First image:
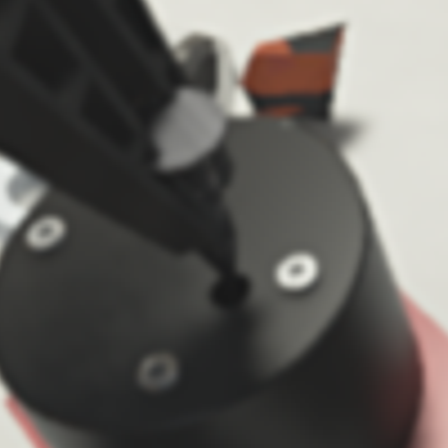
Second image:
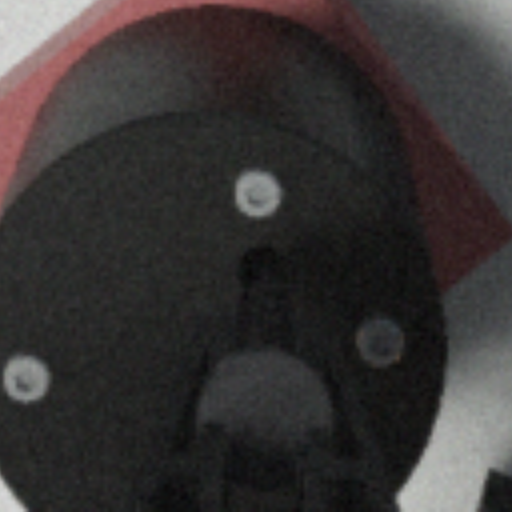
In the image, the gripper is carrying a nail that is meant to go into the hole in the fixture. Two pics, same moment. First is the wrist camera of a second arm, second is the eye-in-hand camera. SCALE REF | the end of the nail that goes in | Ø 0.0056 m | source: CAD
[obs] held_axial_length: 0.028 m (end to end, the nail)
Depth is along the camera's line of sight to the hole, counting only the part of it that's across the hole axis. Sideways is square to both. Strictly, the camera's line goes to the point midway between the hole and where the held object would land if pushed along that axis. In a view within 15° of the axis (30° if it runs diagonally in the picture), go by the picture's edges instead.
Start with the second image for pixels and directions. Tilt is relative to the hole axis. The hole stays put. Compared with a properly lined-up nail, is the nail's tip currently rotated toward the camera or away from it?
The tip is rotated 4° away from the camera.
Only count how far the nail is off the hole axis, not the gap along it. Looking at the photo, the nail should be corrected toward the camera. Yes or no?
No
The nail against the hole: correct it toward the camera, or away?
away
